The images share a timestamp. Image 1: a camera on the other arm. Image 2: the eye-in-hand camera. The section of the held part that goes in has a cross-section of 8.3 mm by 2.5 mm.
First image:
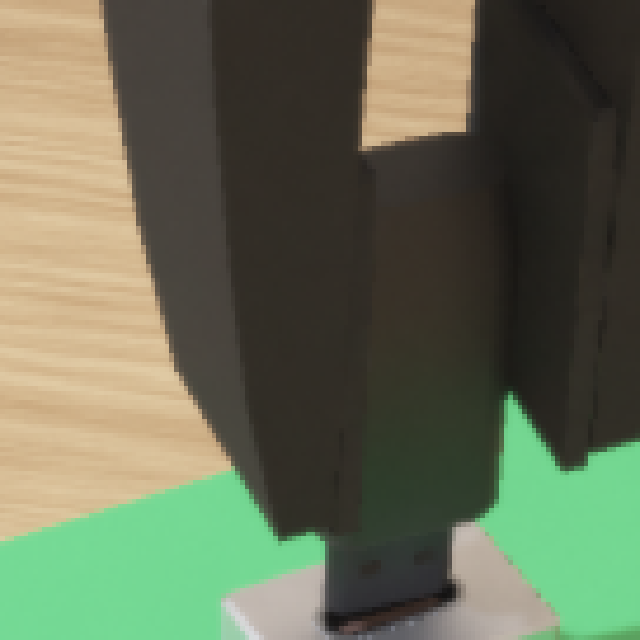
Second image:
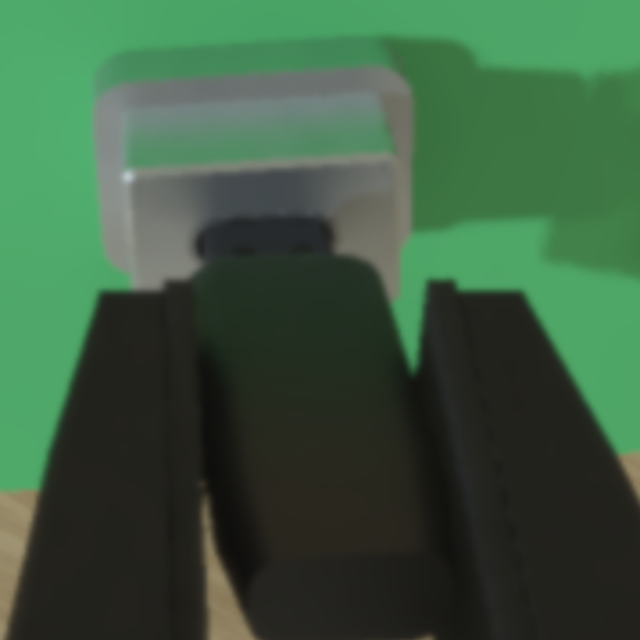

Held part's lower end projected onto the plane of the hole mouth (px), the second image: [264, 232]
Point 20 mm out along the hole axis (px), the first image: [393, 339]
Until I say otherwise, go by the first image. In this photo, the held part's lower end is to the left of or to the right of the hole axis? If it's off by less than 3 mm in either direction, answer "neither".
neither
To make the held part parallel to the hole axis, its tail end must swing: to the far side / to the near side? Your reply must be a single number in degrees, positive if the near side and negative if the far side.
1
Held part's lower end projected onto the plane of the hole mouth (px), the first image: [385, 598]
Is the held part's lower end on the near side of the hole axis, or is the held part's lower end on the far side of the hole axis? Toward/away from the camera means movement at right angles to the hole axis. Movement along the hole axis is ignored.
Far side
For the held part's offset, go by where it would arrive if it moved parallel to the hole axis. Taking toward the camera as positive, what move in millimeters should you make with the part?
0.6 mm
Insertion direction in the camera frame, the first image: [0.00, 0.76, 0.65]
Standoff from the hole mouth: 0.4 mm
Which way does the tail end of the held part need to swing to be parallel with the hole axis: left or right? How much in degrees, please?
Left, 3°
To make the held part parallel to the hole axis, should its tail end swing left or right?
Left
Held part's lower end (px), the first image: [385, 594]
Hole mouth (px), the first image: [390, 605]
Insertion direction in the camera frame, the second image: [-0.02, -0.43, 0.90]
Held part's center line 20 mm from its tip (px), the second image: [314, 448]
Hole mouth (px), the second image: [264, 241]
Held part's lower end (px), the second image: [265, 236]
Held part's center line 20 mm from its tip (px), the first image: [405, 325]
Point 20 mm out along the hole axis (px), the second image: [294, 453]
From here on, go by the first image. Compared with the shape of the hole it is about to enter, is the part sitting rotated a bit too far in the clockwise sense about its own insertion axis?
Yes
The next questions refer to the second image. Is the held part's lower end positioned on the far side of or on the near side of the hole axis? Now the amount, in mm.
Near side, 0.7 mm
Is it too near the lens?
Yes
